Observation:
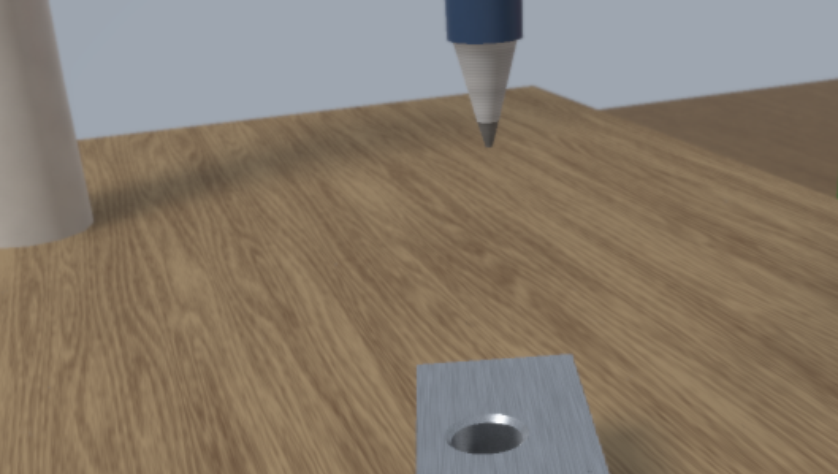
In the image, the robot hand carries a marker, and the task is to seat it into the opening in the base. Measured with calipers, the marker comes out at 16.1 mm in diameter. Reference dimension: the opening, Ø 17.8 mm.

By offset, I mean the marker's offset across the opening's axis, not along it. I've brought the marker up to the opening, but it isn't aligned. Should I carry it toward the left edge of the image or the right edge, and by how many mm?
The left edge, 4 mm
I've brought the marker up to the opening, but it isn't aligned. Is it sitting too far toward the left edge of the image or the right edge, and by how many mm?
The right edge, 4 mm
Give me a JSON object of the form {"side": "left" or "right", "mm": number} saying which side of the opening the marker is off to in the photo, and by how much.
{"side": "right", "mm": 4}
